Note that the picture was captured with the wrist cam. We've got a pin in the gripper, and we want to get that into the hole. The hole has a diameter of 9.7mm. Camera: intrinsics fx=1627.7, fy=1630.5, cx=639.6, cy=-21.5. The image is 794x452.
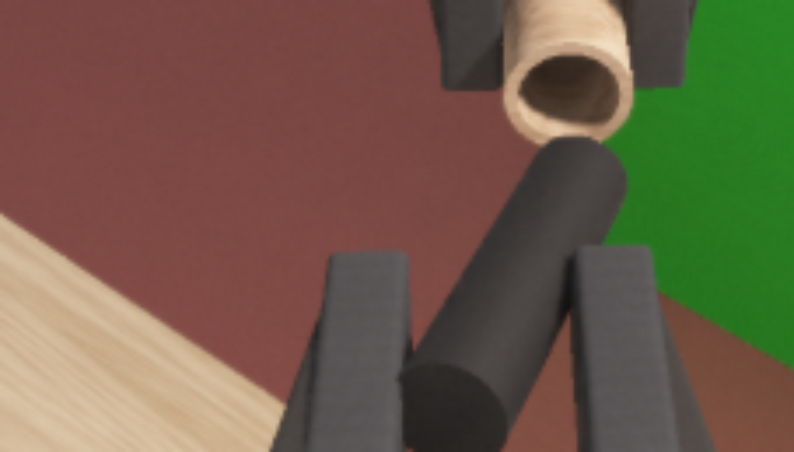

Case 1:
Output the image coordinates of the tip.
(579, 179)
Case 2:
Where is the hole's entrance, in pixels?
(568, 96)
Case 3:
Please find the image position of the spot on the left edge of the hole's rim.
(517, 101)
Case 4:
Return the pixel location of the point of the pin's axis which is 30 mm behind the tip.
(468, 380)
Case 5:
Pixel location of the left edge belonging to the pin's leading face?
(531, 176)
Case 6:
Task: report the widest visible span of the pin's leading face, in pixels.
100 px
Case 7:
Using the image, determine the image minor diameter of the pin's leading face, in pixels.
84 px
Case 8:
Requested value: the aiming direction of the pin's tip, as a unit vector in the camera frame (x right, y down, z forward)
[0.23, -0.37, 0.90]
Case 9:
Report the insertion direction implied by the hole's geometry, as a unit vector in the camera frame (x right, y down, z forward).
[-0.08, -0.51, 0.86]
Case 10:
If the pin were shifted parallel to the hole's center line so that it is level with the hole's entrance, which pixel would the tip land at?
(573, 108)
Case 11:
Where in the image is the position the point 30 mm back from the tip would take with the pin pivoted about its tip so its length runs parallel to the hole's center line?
(600, 432)
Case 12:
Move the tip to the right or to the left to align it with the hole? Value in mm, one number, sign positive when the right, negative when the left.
-0.3
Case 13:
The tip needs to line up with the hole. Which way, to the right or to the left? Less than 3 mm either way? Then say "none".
none
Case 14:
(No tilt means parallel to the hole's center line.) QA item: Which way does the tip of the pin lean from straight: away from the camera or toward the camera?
The tip leans 9° away from the camera.
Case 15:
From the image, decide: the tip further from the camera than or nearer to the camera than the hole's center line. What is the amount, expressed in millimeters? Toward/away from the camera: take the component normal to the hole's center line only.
Further, 1.4 mm
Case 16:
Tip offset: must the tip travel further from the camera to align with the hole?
No
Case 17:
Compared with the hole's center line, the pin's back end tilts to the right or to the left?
Left
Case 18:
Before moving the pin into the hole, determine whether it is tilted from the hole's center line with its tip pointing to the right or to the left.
Right
